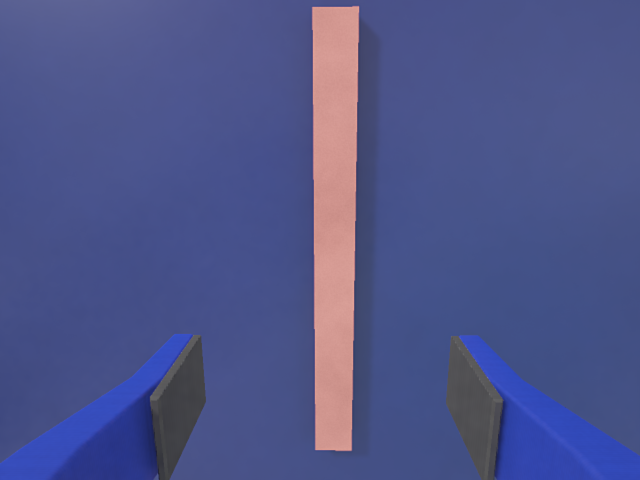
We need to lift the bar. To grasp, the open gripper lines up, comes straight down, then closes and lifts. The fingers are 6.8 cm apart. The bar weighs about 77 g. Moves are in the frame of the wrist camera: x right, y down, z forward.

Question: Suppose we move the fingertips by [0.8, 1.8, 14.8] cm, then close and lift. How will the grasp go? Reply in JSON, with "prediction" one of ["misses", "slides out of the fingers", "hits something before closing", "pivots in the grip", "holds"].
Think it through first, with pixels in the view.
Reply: Open fingertips: [281, 323] and [386, 323]
Their height above the table: 0.6 cm
Way in: clear.
The fingers overlap it by 0.7 cm from their tips.
Width at the pads: 2.4 cm
Once gripped, the pads press on it head-on.
Weight: about 77 g
Center of mass: [334, 253], 4.7 cm horizontally from the middle of where it's gripped
The pads can hold that.
Answer: {"prediction": "holds"}

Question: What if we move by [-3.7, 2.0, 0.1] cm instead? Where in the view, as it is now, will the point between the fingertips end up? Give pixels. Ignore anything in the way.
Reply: [192, 440]

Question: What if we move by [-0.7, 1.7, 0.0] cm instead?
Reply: [299, 430]

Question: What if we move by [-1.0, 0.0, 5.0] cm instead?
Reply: [299, 329]

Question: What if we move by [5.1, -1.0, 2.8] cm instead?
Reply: [472, 315]

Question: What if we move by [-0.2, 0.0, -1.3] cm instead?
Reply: [316, 386]

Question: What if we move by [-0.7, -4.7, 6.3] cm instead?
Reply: [307, 214]

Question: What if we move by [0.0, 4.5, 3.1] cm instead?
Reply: [324, 468]

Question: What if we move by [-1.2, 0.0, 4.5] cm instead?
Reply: [292, 332]
